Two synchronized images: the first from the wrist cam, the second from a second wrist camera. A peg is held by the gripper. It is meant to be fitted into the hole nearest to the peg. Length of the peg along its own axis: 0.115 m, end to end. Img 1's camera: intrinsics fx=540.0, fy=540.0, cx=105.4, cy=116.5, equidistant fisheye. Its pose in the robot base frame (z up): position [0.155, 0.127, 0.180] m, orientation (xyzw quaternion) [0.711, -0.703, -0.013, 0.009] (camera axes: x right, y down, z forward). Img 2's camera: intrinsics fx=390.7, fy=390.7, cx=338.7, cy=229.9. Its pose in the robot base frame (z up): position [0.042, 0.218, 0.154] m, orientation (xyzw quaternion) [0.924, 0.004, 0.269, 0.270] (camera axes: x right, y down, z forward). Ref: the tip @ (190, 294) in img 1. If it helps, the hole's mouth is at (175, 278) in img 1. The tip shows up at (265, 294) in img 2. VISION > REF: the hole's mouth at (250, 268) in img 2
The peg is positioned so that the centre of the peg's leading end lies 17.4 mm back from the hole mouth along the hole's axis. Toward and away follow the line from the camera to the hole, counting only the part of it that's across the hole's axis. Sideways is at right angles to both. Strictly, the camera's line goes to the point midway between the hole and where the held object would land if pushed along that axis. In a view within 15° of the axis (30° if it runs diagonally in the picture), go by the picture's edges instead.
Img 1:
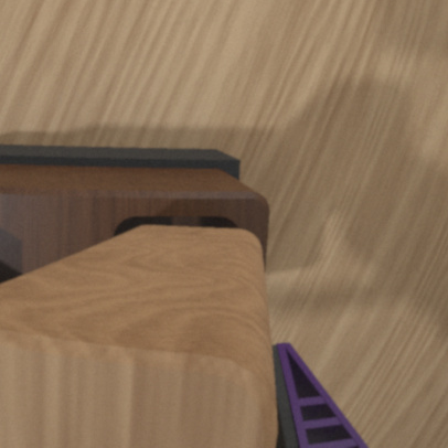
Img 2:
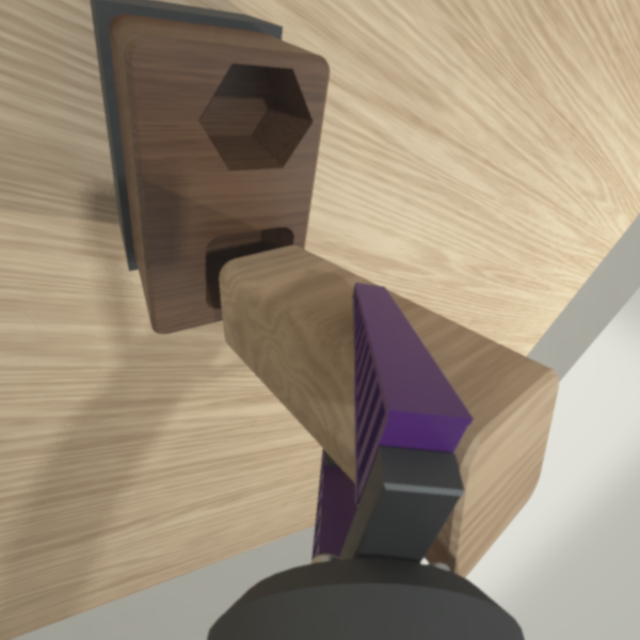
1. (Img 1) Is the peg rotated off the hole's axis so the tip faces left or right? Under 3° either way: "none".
Right
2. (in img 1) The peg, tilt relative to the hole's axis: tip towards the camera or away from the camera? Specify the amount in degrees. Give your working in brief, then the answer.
Tip at (190, 294)
50 mm back along its center line: (162, 344)
If it were straight, that would be at (223, 374)
The difference has a component of 44.8 px towards the camera
At about 4.0 px/mm, that's 44.8 / 4.0 = 11.2 mm
Its back end leans asin(11.2 / 50) = 13° that way, so its tip points away from the camera
Answer: Away, 13°
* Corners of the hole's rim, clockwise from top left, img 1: (113, 215), (242, 216), (232, 333), (110, 335)
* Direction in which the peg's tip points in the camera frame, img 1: [0.27, 0.11, 0.96]
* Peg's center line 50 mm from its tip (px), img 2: (334, 345)
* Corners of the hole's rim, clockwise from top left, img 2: (205, 237), (295, 225), (287, 293), (205, 312)
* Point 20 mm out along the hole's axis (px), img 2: (266, 294)
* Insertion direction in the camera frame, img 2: [-0.50, -0.50, 0.71]
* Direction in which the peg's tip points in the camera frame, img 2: [-0.63, -0.24, 0.74]
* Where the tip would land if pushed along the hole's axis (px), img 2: (251, 272)
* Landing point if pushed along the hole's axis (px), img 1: (182, 276)
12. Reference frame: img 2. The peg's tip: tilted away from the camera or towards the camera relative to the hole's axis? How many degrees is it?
Away, 11°
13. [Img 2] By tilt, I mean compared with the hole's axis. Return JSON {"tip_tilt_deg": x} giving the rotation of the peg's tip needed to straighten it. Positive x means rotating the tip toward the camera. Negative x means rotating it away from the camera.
{"tip_tilt_deg": 11}
